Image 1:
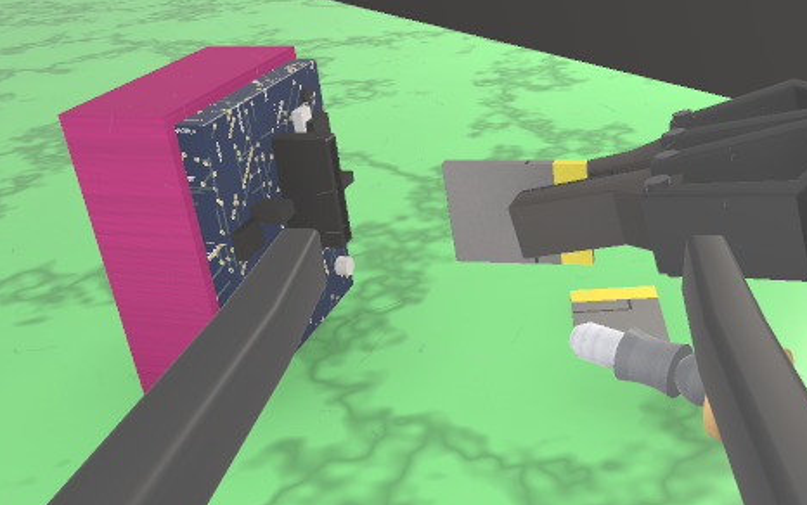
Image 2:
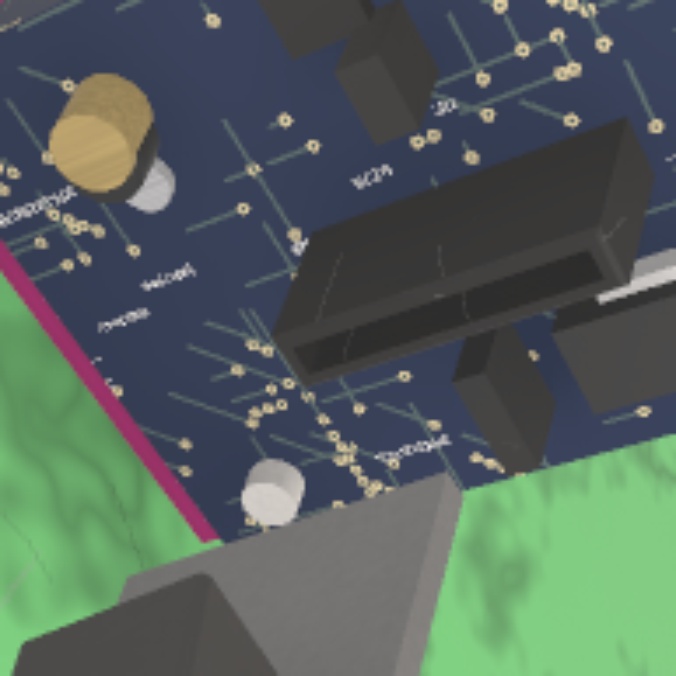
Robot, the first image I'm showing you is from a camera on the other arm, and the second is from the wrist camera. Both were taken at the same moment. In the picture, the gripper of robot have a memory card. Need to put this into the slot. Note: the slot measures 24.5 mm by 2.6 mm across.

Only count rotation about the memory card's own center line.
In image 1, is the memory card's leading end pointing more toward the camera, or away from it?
Away
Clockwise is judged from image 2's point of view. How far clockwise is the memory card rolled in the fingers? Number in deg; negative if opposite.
-3.6
